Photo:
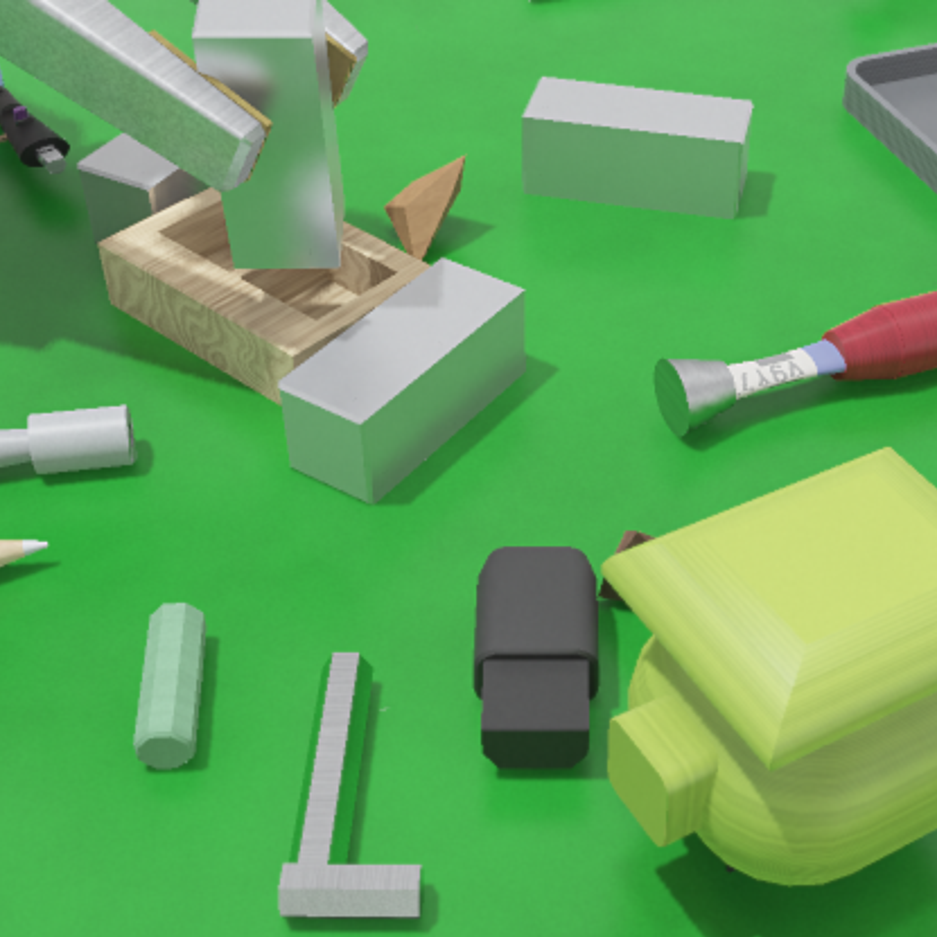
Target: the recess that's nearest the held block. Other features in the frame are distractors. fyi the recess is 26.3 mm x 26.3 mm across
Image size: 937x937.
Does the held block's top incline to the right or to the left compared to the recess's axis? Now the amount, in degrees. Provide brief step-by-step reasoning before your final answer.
Bottom at (291, 238)
50 mm back along its center line: (262, 43)
If it were straight, that would be at (264, 29)
The difference has a component of 3.9 px to the left
At about 4.97 px/mm, that's 3.9 / 4.97 = 0.8 mm
Its top leans asin(0.8 / 50) = 1° that way, so its bottom points to the right
So: 1 degree left
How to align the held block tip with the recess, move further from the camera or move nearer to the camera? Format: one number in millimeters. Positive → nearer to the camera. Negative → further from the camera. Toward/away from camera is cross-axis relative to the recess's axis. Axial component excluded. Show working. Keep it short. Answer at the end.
Bottom at (291, 238), recess at (318, 275)
Gap along the axis ≈ 13.0 mm
Pushed straight in, it lands at (297, 286)
Its miss has a component of 9.5 px nearer to the camera
Scale that way ≈ 2.38 px/mm
Offset = 9.5 / 2.38 = 4.0 mm
So: -4.0
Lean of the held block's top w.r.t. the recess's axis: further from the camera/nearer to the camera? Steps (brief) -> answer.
Bottom at (291, 238)
50 mm back along its center line: (262, 43)
If it were straight, that would be at (264, 29)
The difference has a component of 12.2 px nearer to the camera
At about 2.18 px/mm, that's 12.2 / 2.18 = 5.6 mm
Its top leans asin(5.6 / 50) = 6° that way, so its bottom points further from the camera
So: Nearer
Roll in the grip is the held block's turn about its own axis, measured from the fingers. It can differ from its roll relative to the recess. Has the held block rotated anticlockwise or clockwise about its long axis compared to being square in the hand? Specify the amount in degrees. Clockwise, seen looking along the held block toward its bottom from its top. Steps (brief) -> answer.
Across its bottom, its midline runs from (243, 239) to (339, 237)
Square in the fingers, that would run from (251, 224) to (332, 252)
So it's rolled about 29° anticlockwise
So: 29 degrees anticlockwise
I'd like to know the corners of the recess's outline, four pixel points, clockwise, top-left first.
(238, 277), (321, 232), (398, 272), (316, 320)
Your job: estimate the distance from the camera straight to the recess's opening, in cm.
39.2 cm
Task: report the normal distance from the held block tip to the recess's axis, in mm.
6.6
